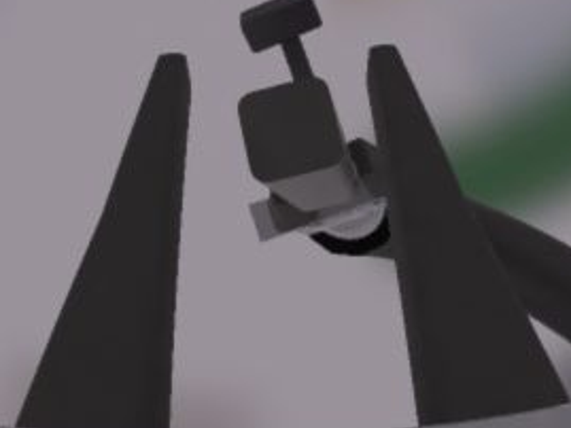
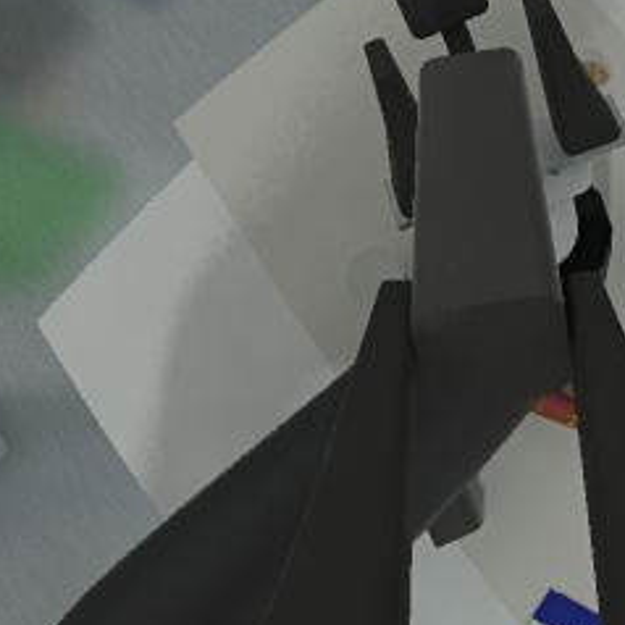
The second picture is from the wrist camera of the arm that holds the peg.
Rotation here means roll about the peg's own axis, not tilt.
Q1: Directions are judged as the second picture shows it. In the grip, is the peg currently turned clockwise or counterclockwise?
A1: Counterclockwise
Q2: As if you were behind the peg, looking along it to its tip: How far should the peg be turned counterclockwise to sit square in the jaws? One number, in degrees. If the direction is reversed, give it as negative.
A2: -6.0
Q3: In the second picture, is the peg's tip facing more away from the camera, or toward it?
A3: Away
